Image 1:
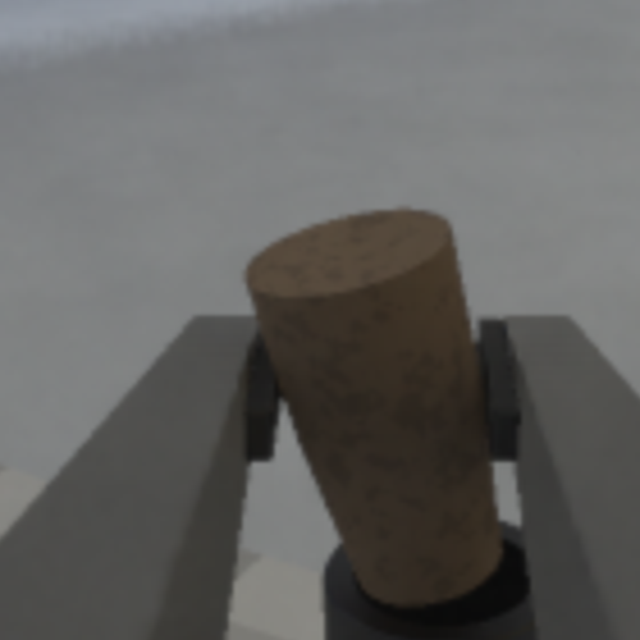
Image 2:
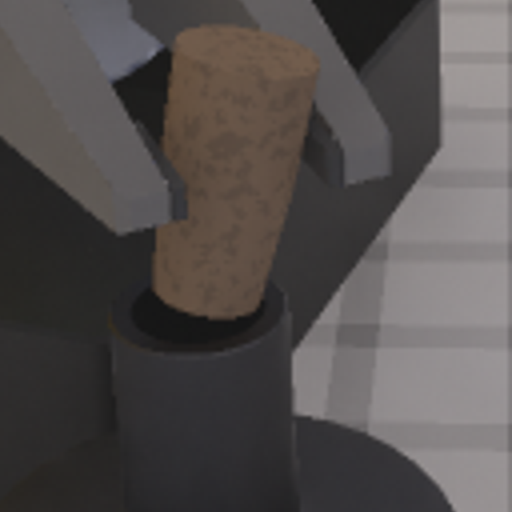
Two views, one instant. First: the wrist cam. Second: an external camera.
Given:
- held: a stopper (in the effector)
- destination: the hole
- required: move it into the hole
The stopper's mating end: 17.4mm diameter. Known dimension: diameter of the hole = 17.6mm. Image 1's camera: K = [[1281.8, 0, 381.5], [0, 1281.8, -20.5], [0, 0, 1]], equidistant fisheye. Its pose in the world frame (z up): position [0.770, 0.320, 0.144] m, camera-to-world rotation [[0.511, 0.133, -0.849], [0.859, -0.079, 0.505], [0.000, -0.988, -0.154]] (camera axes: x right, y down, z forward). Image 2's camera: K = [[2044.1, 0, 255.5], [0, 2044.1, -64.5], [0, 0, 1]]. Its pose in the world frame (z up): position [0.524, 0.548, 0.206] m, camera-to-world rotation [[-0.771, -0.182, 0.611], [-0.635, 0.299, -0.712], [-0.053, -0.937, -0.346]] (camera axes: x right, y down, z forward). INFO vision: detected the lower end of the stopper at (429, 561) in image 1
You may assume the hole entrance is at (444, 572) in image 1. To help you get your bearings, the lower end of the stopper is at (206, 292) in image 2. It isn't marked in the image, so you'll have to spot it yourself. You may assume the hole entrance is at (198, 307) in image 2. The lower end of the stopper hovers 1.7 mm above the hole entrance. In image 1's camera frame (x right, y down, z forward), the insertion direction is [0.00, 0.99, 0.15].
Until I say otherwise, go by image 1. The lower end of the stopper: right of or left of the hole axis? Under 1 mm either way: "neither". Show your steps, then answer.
Leading end at (429, 561), hole at (444, 572)
Gap along the axis ≈ 1.7 mm
Pushed straight in, it lands at (429, 575)
Its miss has a component of 14.9 px left
Scale that way ≈ 10.39 px/mm
Offset = 14.9 / 10.39 = 1.4 mm
Final answer: left
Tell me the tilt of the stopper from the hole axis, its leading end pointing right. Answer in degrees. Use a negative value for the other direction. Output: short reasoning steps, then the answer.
Leading end at (429, 561)
30 mm back along its center line: (356, 285)
If it were straight, that would be at (434, 277)
The difference has a component of 77.8 px left
At about 11.51 px/mm, that's 77.8 / 11.51 = 6.8 mm
Its upper end leans asin(6.8 / 30) = 13° that way, so its leading end points right
Final answer: +13
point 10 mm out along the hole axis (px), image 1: (446, 487)
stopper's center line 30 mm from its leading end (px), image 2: (243, 76)
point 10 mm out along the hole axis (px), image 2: (193, 239)
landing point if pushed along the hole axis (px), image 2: (207, 303)
